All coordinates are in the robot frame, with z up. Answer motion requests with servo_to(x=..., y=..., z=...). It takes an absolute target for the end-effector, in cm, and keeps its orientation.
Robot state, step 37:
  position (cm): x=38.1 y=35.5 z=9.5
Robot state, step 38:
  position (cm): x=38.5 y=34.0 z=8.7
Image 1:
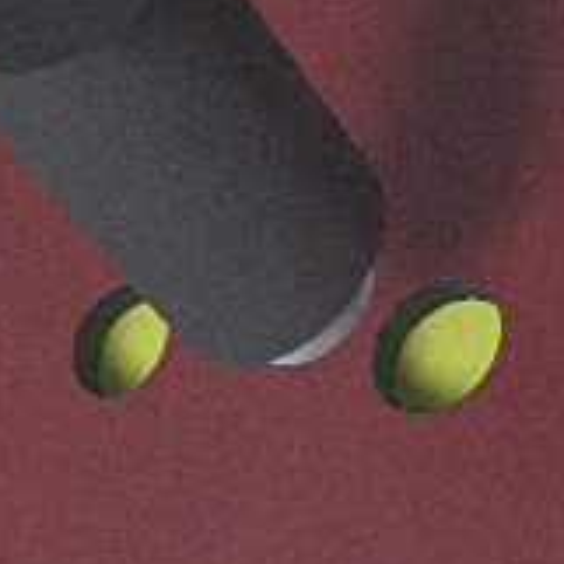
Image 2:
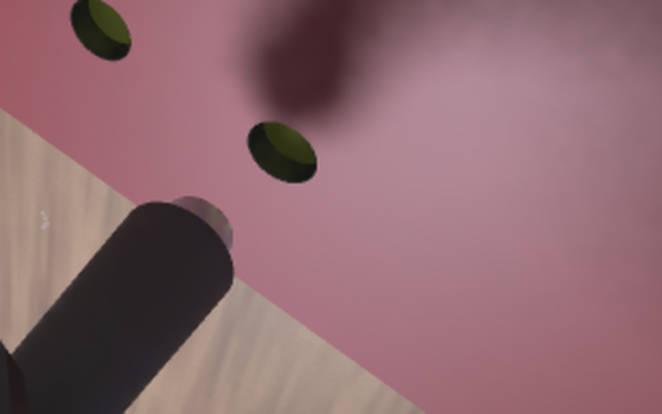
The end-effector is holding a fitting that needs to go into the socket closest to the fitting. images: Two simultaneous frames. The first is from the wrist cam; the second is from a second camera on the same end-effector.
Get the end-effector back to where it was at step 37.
servo_to(x=38.1, y=35.5, z=9.5)
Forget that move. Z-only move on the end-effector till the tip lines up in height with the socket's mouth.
servo_to(x=38.5, y=34.0, z=7.1)
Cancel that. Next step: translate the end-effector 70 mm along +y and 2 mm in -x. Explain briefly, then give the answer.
Now at x=38.5 y=34.0 z=8.7
Move by x=-0.2 y=7.0 z=0.0
x: 38.5 - 0.2 = 38.3
y: 34.0 + 7.0 = 41.0
z: 8.7 + 0.0 = 8.7
Answer: servo_to(x=38.3, y=41.0, z=8.7)
